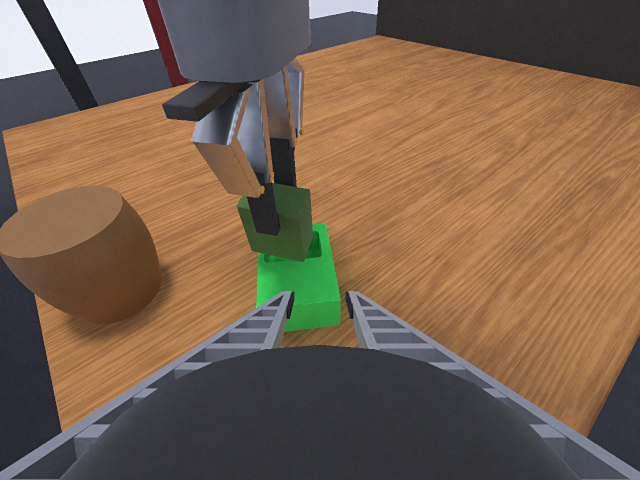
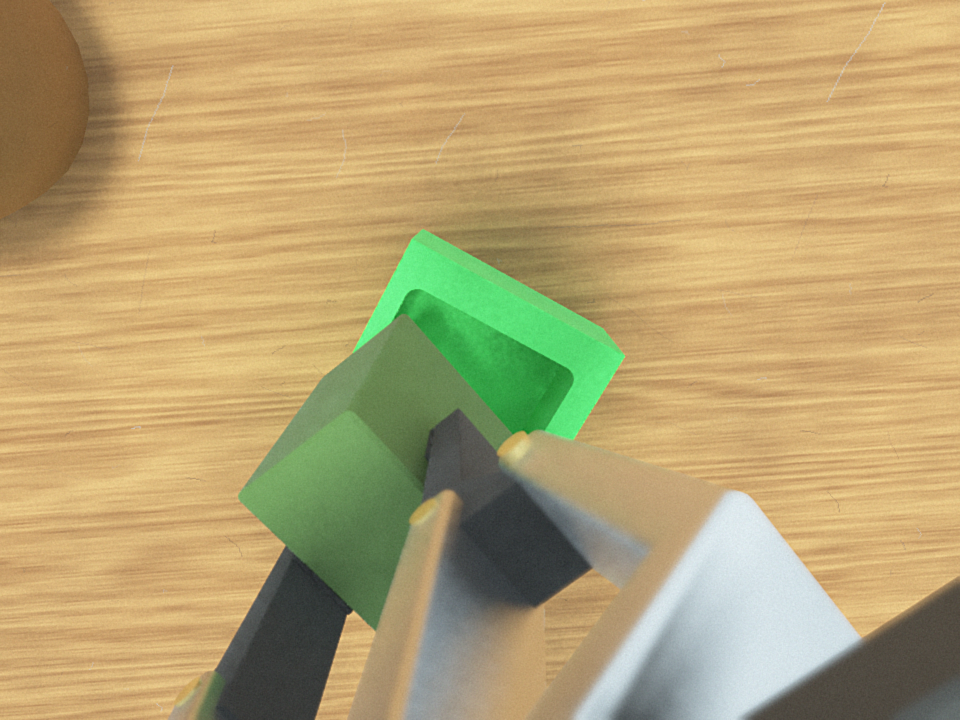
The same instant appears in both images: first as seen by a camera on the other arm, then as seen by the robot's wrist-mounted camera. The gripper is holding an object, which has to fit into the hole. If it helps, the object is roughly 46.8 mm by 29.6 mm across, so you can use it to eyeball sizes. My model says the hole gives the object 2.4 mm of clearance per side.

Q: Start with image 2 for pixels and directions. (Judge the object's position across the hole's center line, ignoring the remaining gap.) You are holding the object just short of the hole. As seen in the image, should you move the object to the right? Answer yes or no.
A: Yes
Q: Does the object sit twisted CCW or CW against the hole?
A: It sits twisted 22° CW.
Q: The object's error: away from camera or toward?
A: Away from the camera.
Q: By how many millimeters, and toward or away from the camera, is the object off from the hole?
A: 5.7 mm away from the camera.
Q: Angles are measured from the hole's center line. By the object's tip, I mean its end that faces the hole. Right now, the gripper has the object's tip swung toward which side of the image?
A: Right
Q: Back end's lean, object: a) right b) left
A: b
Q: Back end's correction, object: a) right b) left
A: a
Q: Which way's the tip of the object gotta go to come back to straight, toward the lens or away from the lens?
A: Away
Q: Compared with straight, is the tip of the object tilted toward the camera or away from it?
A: The tip is tilted 8° toward the camera.
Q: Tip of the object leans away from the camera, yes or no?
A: No
